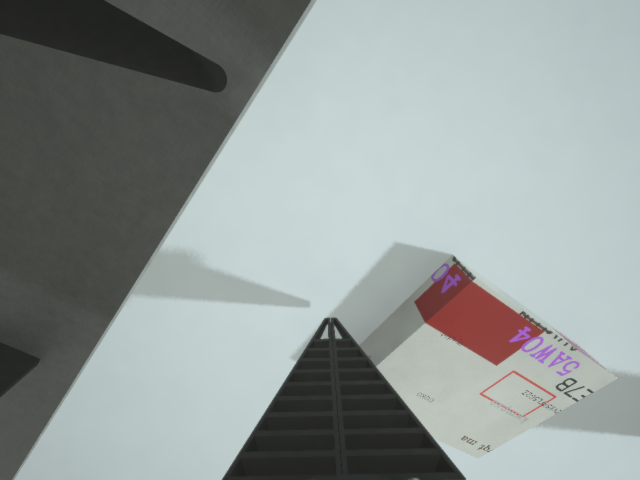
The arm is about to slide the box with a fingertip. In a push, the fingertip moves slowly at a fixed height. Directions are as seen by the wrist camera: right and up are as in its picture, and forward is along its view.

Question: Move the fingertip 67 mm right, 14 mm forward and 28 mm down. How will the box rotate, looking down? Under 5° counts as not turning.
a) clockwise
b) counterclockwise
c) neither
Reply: c
